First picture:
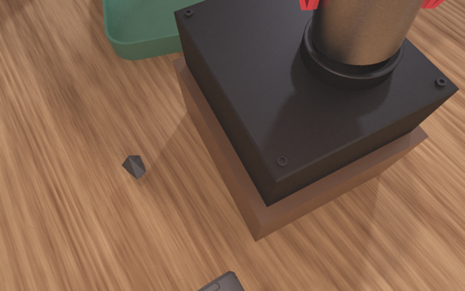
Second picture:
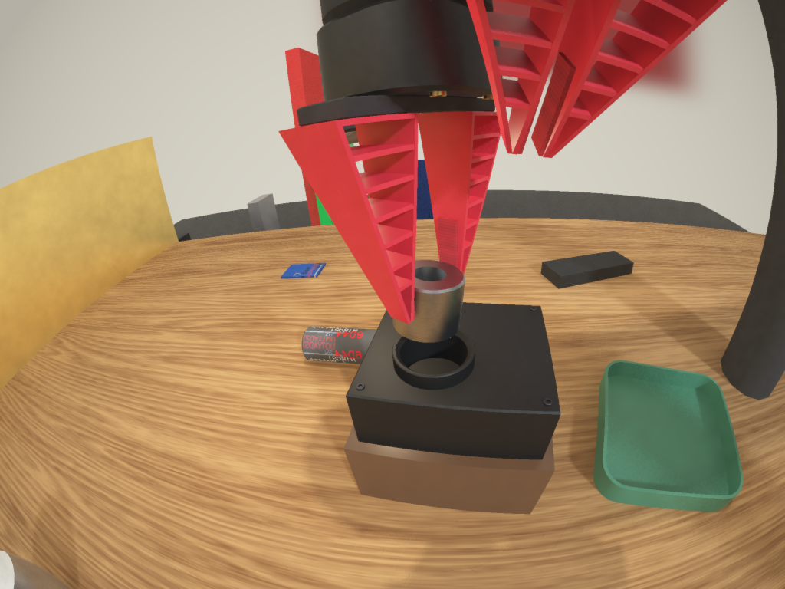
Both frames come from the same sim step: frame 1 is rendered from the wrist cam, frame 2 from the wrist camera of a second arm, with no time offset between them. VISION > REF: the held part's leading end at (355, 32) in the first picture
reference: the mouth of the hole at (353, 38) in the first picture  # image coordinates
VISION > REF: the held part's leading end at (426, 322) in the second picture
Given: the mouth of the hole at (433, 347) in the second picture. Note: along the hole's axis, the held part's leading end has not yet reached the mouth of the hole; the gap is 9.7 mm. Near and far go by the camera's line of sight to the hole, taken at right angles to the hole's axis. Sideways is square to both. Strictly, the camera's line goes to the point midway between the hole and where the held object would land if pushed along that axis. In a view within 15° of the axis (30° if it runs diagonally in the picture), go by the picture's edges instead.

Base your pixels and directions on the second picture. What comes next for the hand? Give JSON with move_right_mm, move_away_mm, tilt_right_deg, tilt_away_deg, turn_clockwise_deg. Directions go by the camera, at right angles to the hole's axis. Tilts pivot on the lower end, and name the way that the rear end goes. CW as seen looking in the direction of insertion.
{"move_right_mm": 3.0, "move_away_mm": -7.4, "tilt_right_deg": -6, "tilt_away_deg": -1, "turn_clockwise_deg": 0}
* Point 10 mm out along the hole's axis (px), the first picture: (363, 17)
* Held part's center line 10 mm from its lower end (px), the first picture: (363, 7)
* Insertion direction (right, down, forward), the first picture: [0.02, 0.43, 0.90]
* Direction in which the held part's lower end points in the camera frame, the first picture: [0.09, 0.49, 0.87]
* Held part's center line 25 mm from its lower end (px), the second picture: (429, 274)
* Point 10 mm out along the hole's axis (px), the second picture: (433, 330)
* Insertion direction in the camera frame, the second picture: [0.09, 0.86, 0.50]
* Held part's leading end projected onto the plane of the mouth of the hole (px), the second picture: (426, 338)
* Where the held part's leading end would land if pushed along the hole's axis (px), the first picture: (345, 52)
